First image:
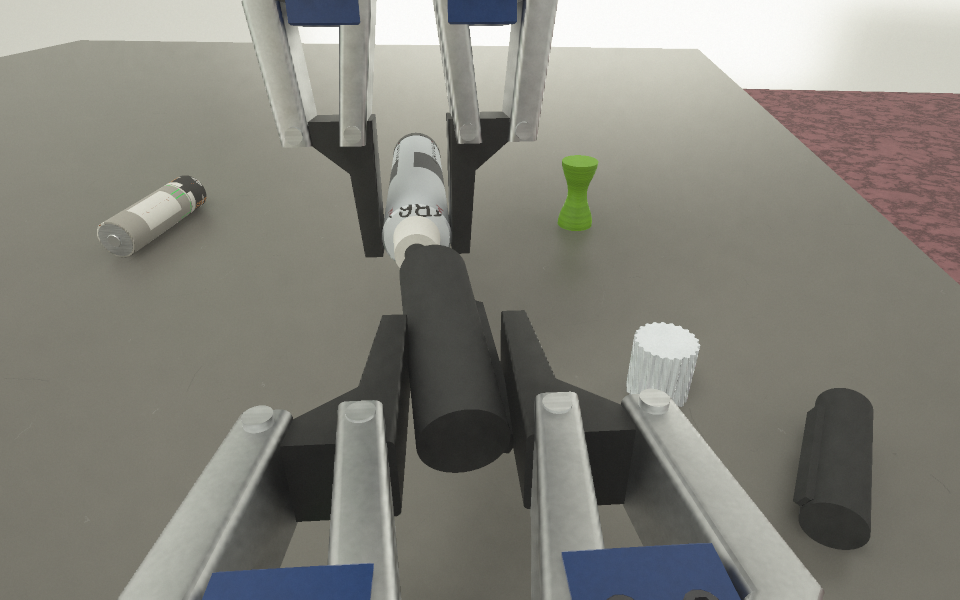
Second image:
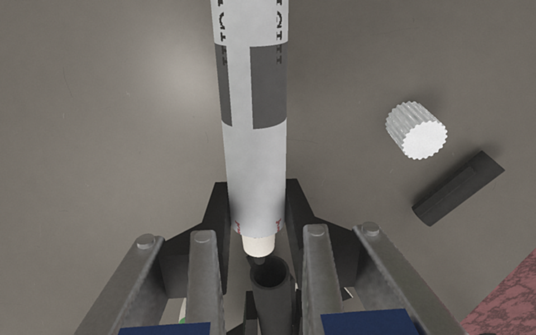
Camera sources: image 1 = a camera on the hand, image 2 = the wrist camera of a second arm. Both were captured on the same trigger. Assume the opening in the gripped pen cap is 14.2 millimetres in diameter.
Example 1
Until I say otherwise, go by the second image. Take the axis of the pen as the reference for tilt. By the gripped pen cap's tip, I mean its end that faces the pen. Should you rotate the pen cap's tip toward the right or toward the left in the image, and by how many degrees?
Toward the right, 3.6°
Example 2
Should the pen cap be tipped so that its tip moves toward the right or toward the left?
Its tip should move toward the right.
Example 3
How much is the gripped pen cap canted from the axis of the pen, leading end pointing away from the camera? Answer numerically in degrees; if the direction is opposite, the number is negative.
-9.1
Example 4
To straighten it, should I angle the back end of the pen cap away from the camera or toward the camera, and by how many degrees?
Toward the camera, 9.1 degrees
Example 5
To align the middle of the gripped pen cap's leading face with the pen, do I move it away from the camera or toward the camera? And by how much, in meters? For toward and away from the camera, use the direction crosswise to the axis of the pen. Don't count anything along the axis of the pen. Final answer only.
away, 0.0009 m
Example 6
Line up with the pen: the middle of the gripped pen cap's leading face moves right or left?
left
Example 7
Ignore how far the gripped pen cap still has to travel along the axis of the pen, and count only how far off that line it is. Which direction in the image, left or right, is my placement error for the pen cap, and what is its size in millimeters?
Right, 4.0 mm
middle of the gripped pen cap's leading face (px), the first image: (433, 272)
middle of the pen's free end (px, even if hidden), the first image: (417, 267)
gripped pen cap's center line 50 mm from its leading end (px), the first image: (460, 425)
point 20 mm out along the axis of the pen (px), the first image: (417, 304)
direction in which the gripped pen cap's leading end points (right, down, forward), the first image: [-0.17, -0.59, 0.79]
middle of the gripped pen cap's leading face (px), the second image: (269, 271)
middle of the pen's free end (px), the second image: (259, 260)
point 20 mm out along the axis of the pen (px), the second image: (260, 293)
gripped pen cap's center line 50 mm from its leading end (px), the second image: (276, 326)
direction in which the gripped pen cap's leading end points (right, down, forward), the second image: [-0.07, -0.77, -0.63]
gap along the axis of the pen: 0.0056 m
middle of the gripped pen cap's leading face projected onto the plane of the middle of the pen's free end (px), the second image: (269, 262)
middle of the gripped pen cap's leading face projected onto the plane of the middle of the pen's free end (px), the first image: (432, 263)
